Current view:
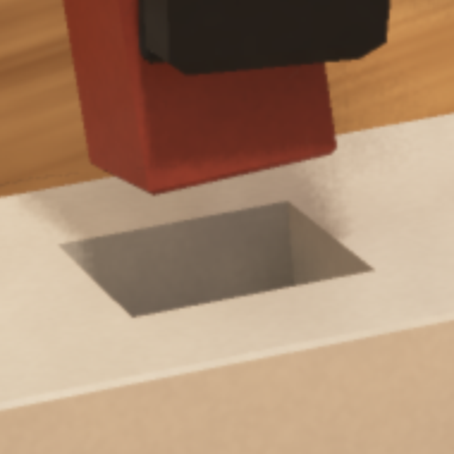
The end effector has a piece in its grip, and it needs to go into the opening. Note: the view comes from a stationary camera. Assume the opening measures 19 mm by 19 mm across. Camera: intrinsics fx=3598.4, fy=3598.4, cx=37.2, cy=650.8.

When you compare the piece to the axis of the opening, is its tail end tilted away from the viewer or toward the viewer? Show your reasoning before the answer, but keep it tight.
If it were straight, the piece would be seen about 73° from end-on
It's seen about 78° from end-on
Its tail end leans 78 - 73 = 5° away from the viewer, so its bottom points toward the viewer
Final answer: Away
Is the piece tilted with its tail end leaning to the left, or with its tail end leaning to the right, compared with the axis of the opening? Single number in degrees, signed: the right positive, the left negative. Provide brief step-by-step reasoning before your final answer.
Bottom at [212, 161]
10 mm back along its center line: [191, 29]
If it were straight, that would be at [201, 31]
The difference has a component of 9.8 px to the left
At about 13.58 px/mm, that's 9.8 / 13.58 = 0.7 mm
Its tail end leans asin(0.7 / 10) = 4° that way, so its bottom points to the right
Final answer: -4
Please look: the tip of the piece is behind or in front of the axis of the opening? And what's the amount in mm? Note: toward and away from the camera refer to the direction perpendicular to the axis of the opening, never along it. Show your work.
Bottom at [212, 161], opening at [212, 257]
Gap along the axis ≈ 7.3 mm
Pushed straight in, it lands at [219, 253]
Its miss has a component of 2.8 px away from the viewer
Scale that way ≈ 4.32 px/mm
Offset = 2.8 / 4.32 = 0.6 mm
Final answer: 0.6 mm behind
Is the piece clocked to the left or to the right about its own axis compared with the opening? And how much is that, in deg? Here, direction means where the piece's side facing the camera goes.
1° right
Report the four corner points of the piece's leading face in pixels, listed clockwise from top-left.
[98, 168], [267, 129], [330, 155], [153, 195]
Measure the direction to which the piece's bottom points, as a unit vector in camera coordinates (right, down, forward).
[0.17, 0.93, 0.32]
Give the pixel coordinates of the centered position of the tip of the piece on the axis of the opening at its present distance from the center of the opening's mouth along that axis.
[205, 165]
